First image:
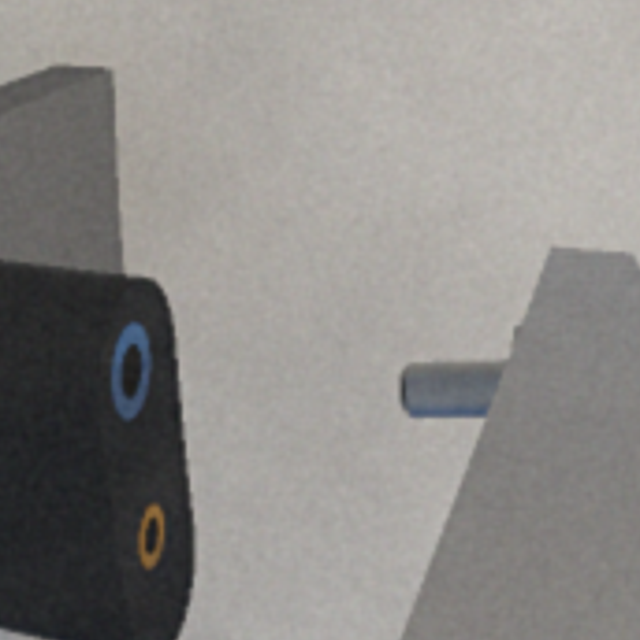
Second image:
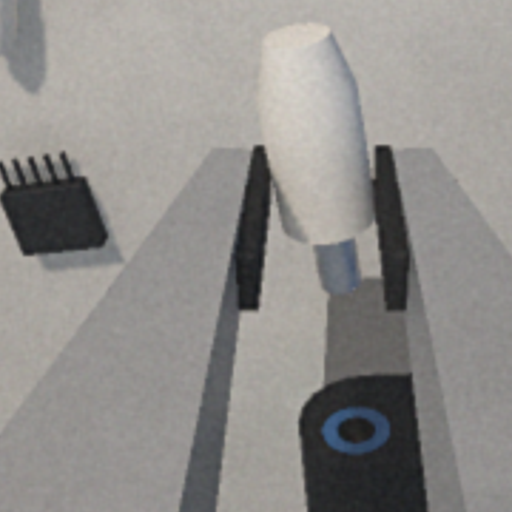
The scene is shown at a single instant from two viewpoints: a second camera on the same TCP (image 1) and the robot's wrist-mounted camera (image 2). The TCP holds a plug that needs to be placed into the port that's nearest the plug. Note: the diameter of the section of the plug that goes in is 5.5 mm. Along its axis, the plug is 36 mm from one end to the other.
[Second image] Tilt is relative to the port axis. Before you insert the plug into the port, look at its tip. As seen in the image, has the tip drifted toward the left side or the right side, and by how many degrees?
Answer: The right side, 6 degrees
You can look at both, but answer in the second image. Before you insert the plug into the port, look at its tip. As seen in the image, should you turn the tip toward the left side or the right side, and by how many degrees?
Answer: The left side, 6 degrees
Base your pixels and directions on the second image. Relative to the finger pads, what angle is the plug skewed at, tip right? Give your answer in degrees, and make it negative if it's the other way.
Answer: 9
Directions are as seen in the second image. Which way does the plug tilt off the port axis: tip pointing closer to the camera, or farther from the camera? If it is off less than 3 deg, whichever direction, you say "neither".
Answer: neither
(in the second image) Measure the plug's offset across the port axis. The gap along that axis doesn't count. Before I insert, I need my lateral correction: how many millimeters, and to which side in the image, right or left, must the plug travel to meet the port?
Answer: 1 mm, right
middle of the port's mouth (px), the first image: (131, 371)
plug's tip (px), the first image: (403, 390)
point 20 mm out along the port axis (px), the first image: (322, 393)
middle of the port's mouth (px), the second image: (356, 430)
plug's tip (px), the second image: (342, 286)
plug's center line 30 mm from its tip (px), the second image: (304, 80)
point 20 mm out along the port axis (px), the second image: (352, 331)
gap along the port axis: 28 mm
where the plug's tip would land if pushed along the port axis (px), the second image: (349, 430)
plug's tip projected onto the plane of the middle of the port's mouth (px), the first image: (130, 361)
